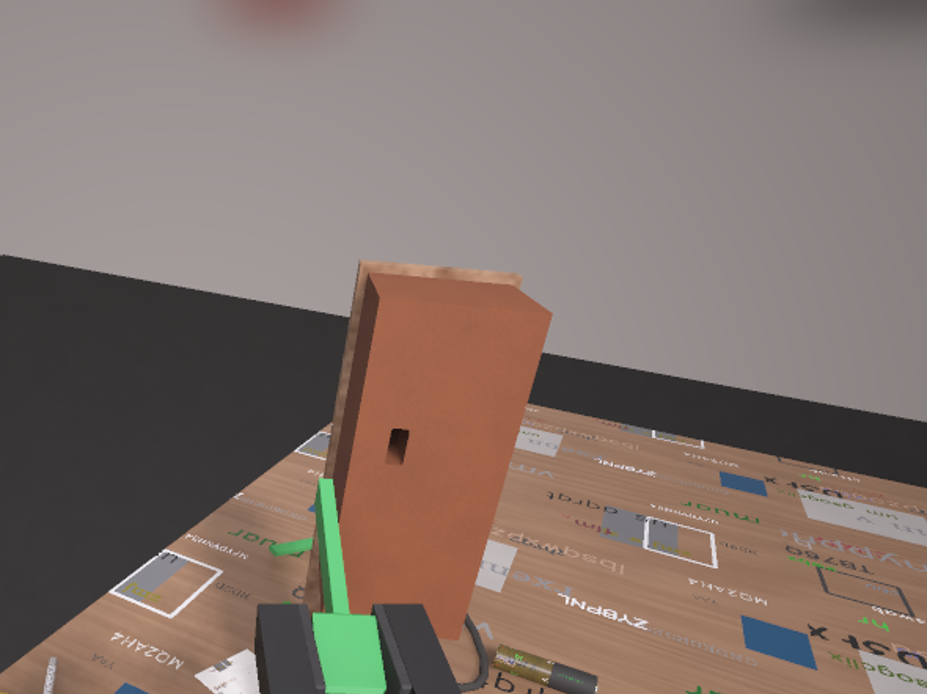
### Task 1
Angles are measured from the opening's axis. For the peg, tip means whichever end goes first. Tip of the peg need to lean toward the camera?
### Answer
No
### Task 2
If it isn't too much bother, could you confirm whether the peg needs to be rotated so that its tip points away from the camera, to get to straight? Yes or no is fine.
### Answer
Yes
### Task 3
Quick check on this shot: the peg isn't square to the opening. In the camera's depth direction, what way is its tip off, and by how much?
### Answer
Toward the camera, 21°
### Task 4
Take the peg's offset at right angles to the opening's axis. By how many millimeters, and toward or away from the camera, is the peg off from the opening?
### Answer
0.9 mm away from the camera.
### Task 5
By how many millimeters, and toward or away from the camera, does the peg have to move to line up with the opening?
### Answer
0.9 mm toward the camera.
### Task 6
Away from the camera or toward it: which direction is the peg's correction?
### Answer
Toward the camera.
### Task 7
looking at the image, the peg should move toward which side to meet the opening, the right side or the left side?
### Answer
the right side
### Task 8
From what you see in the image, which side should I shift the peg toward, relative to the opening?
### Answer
The right
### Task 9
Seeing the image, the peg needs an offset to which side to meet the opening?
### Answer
The right
